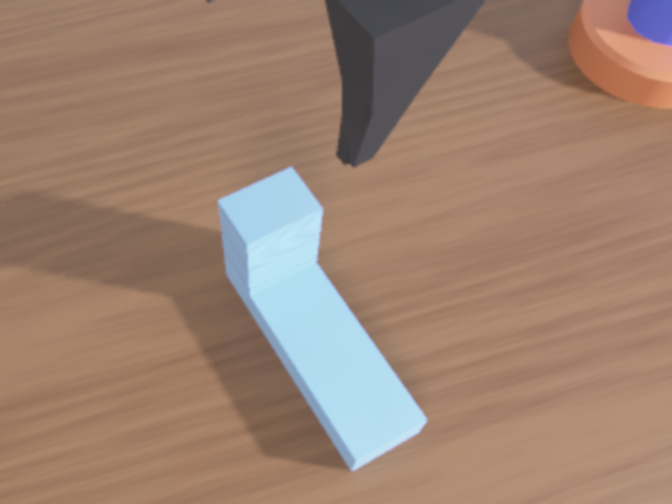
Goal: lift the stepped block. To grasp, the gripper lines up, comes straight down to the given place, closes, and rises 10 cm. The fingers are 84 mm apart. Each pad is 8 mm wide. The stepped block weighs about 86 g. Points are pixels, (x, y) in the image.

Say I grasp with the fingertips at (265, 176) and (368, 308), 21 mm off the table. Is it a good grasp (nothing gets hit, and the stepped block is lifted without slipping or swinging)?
Yes
